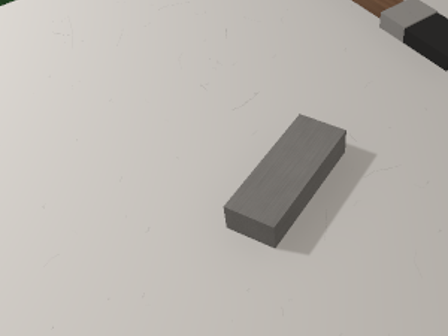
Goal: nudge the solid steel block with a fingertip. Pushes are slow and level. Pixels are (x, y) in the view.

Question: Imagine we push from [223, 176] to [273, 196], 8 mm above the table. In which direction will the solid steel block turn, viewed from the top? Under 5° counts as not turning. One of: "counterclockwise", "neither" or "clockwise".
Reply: counterclockwise
